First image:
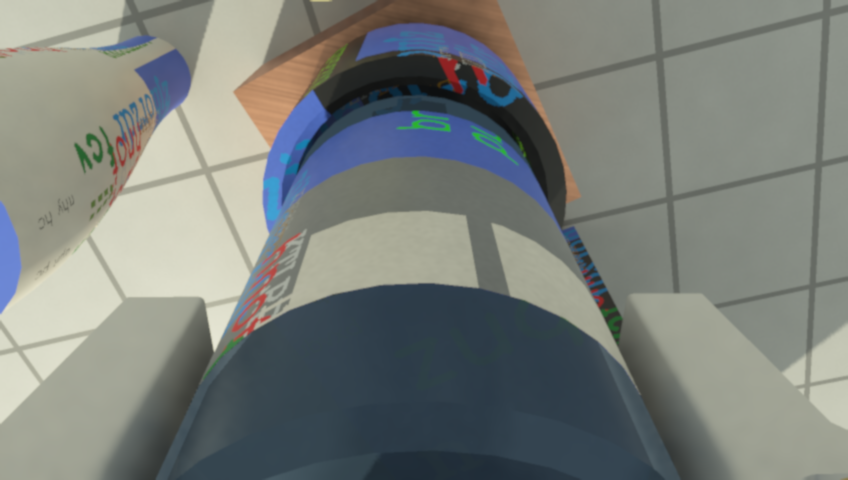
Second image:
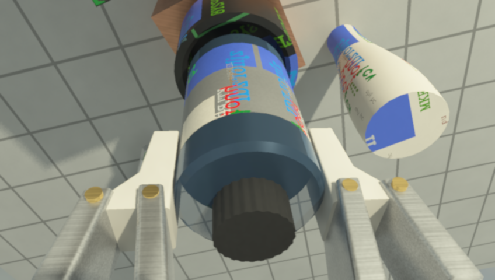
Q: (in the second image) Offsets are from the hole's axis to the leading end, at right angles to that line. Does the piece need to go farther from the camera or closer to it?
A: Closer to the camera, by 0.8 mm.
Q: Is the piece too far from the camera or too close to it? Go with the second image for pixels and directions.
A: Too far from the camera, by 0.8 mm.
